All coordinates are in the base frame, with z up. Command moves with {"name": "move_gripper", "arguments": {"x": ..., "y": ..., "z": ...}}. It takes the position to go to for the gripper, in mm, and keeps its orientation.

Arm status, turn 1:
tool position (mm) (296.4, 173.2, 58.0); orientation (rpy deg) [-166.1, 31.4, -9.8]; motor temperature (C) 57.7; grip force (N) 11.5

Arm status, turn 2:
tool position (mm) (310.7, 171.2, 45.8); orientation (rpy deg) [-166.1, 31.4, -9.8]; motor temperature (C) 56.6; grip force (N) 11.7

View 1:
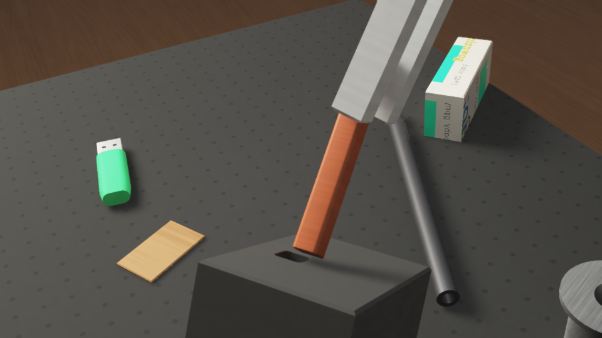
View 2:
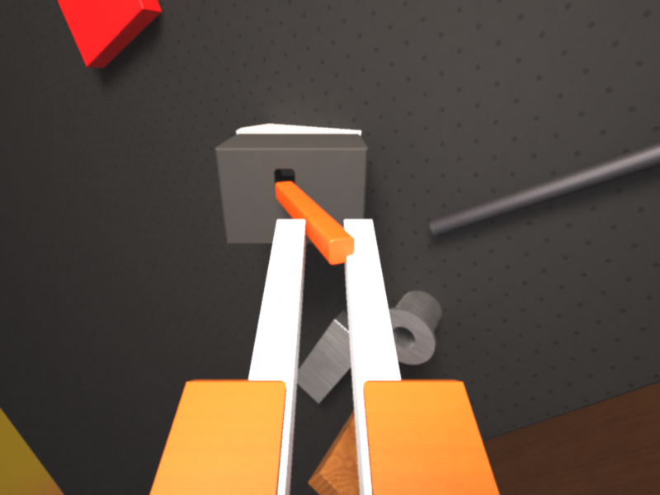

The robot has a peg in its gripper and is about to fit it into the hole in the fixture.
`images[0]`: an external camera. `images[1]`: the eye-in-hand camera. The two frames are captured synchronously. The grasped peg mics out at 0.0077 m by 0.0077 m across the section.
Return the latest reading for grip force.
11.7 N

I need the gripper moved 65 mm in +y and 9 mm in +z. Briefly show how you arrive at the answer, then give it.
Now at (310.7, 171.2, 45.8)
Move by (0.0, 65.0, 9.0)
x: 310.7 + 0.0 = 310.7
y: 171.2 + 65.0 = 236.2
z: 45.8 + 9.0 = 54.8
=> {"name": "move_gripper", "arguments": {"x": 310.7, "y": 236.2, "z": 54.8}}
